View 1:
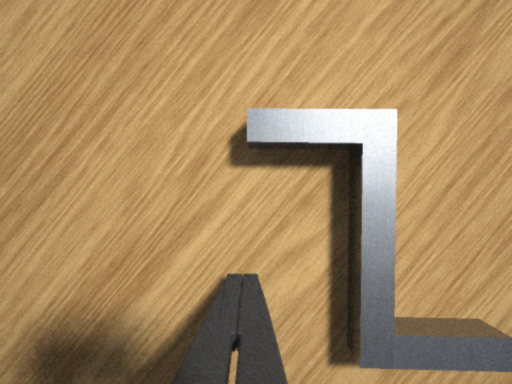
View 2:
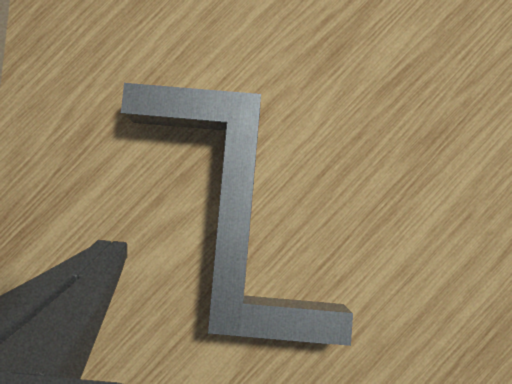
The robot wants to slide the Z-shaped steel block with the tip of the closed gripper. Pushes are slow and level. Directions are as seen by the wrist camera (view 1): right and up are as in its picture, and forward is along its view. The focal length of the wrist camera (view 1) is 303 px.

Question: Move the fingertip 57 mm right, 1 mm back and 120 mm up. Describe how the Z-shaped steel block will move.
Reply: It slides, and turns clockwise by about 25° (seen from above).
